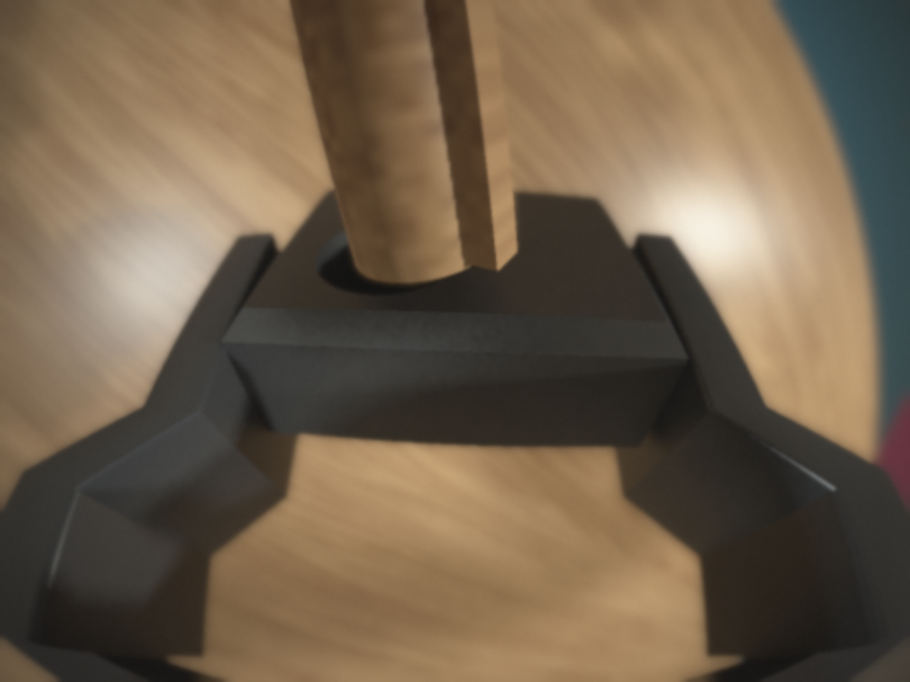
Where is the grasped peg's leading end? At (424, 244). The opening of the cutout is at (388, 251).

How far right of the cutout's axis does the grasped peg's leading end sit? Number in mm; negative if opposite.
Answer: +3.5

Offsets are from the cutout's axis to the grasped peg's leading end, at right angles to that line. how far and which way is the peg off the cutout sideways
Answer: 3.5 mm right

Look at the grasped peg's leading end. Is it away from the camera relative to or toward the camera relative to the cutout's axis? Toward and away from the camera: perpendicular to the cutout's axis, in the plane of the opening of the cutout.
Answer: Toward

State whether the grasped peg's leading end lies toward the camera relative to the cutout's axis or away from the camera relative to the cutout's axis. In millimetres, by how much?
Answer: Toward, 3.2 mm

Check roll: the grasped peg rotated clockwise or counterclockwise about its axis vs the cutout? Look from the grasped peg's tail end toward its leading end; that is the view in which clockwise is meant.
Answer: Clockwise

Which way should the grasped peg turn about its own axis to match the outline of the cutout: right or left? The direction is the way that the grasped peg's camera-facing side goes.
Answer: Right

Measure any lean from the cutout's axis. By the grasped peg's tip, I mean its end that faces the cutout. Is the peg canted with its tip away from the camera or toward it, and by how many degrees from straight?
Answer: Tip toward the camera, 4°

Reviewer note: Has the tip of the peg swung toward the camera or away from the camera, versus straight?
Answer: The tip has swung 4° toward the camera.

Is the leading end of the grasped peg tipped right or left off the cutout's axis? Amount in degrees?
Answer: Right, 8 degrees
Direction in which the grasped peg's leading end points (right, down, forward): [0.13, 0.76, 0.64]
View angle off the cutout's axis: 60 degrees
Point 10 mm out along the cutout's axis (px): (380, 156)
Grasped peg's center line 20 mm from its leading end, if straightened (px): (418, 15)
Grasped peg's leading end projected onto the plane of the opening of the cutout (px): (425, 265)
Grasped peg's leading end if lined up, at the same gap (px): (386, 231)
